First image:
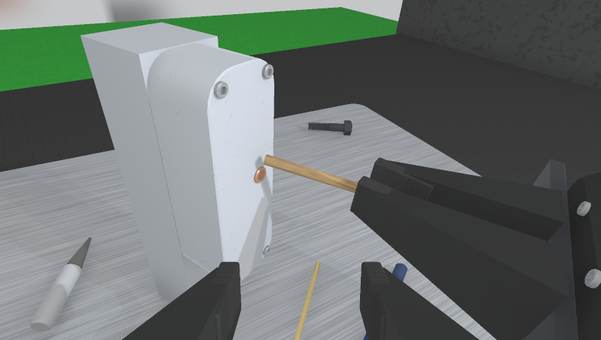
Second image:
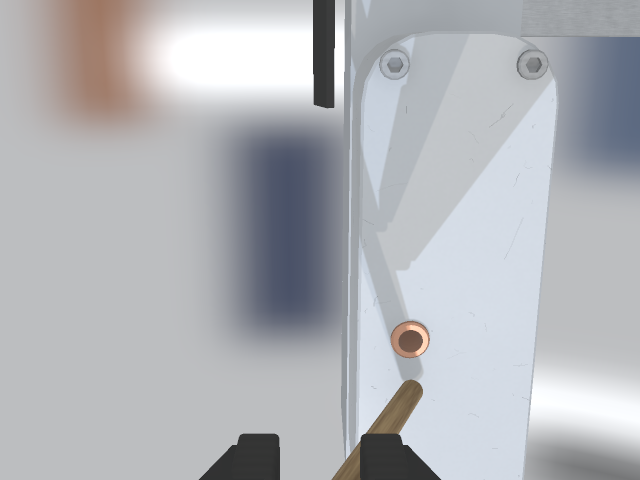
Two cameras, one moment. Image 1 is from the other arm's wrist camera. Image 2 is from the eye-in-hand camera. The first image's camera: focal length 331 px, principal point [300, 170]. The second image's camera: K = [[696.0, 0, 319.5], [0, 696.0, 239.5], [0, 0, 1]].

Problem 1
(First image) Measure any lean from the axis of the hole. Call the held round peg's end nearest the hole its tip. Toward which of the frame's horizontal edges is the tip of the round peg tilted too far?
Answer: Toward the bottom edge
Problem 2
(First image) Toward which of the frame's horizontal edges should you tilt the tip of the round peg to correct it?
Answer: Toward the top edge
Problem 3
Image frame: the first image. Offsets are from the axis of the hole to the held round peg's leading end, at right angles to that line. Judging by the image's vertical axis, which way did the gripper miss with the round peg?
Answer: Up
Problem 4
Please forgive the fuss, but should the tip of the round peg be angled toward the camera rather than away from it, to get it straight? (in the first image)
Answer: No
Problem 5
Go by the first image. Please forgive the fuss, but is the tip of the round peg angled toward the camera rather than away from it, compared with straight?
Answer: Yes
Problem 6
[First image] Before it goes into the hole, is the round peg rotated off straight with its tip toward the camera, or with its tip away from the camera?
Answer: It's rotated with its tip toward the camera.
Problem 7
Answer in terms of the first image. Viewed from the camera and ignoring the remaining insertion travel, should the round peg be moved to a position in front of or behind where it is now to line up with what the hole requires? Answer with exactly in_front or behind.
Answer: behind
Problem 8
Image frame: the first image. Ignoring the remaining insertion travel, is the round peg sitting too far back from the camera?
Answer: No.
